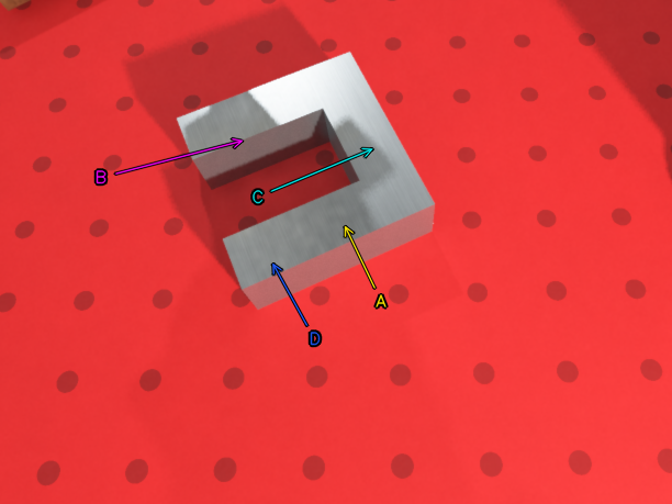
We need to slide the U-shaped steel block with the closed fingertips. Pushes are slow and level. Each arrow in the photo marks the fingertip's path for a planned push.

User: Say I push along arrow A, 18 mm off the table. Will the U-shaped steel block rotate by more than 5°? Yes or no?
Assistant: No
